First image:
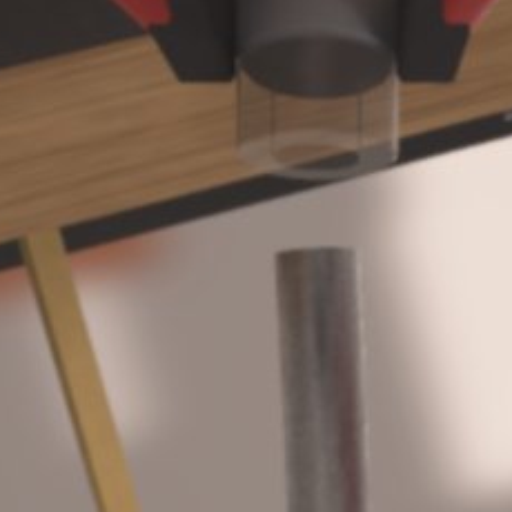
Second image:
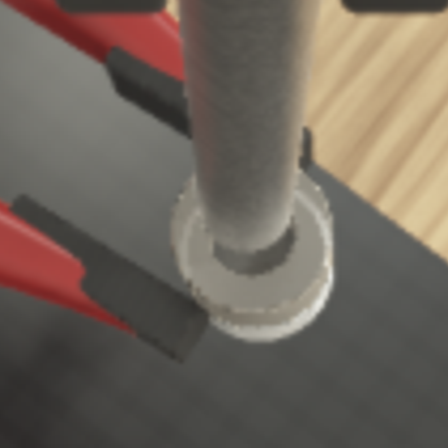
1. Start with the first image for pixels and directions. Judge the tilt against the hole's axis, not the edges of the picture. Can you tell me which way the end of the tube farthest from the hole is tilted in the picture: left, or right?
Right
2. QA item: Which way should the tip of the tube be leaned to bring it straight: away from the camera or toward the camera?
The tip should be leaned 3° away from the camera.
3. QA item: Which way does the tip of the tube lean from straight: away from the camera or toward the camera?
The tip leans 3° toward the camera.
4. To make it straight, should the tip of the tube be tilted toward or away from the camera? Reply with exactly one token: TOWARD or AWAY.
AWAY
